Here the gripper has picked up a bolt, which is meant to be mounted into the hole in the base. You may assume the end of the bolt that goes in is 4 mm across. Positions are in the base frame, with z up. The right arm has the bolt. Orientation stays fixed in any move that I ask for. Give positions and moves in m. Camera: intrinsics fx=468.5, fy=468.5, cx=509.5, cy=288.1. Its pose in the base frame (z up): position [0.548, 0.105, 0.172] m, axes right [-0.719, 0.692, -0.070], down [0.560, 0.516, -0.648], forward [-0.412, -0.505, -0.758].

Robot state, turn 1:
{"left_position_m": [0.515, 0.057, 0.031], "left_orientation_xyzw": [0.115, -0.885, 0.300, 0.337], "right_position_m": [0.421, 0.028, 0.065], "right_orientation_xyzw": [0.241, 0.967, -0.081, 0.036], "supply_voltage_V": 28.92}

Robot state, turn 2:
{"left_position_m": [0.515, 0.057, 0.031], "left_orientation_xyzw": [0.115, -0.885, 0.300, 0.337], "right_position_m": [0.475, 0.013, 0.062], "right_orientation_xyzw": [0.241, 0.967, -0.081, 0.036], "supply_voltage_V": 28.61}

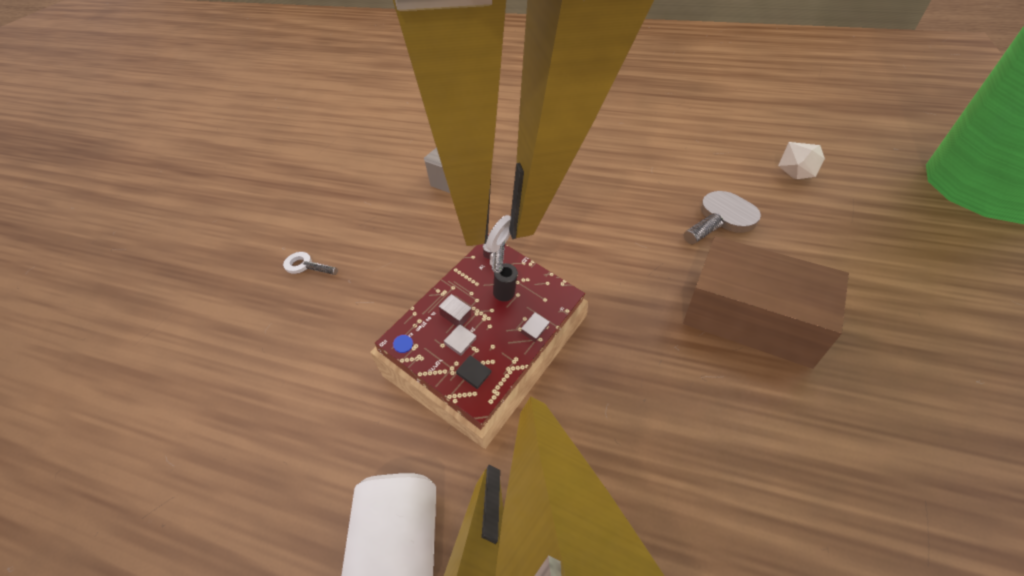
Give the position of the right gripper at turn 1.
[0.421, 0.028, 0.065]

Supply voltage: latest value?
28.61 V

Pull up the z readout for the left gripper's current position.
0.031 m
